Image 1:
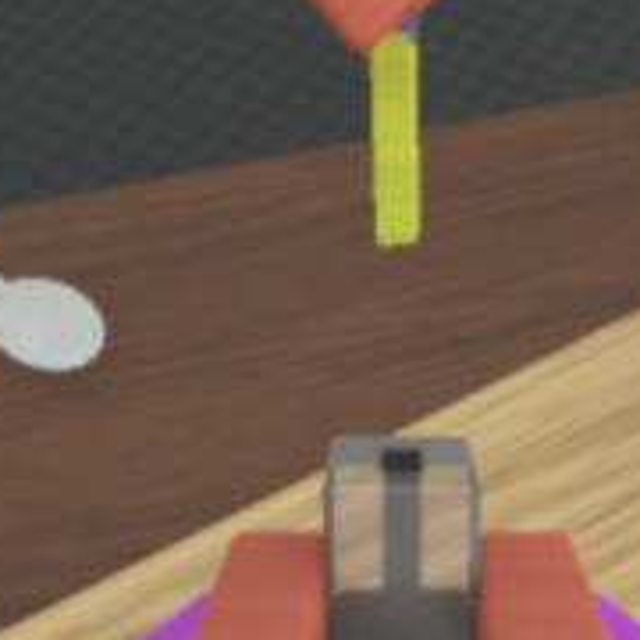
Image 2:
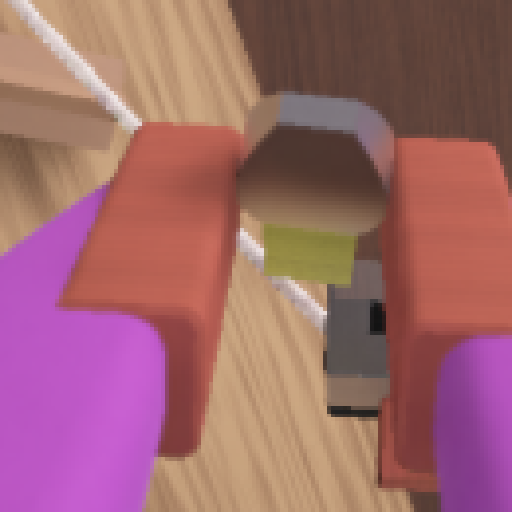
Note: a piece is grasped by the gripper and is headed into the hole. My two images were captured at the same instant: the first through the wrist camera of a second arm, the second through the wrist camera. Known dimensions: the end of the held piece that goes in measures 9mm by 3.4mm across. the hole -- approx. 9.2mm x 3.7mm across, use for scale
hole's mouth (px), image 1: x=401, y=459
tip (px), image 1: x=398, y=238
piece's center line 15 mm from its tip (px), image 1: x=394, y=76
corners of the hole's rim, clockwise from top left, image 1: x=383, y=447, x=420, y=447, x=421, y=471, x=382, y=471
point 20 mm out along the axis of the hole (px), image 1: x=401, y=244
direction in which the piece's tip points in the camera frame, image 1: [0.02, 0.93, 0.36]
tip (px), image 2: x=309, y=266
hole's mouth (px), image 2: x=409, y=319
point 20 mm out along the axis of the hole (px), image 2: x=417, y=267
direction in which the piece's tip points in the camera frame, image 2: [-0.02, 0.33, 0.94]
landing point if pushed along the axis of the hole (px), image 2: x=313, y=317
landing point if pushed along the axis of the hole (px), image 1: x=398, y=432
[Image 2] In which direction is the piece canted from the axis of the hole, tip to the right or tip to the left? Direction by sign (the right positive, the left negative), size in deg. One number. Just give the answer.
-2.6
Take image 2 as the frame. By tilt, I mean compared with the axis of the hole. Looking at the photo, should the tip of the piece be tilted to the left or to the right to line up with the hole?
To the right.
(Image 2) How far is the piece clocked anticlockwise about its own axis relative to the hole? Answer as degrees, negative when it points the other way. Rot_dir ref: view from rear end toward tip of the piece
-4.2
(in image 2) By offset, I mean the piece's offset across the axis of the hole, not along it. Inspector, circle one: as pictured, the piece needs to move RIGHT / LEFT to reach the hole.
Right
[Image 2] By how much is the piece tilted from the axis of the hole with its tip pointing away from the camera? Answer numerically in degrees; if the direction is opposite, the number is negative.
1.4
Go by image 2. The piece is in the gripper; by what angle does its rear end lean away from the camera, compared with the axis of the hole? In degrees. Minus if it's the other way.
-1.4
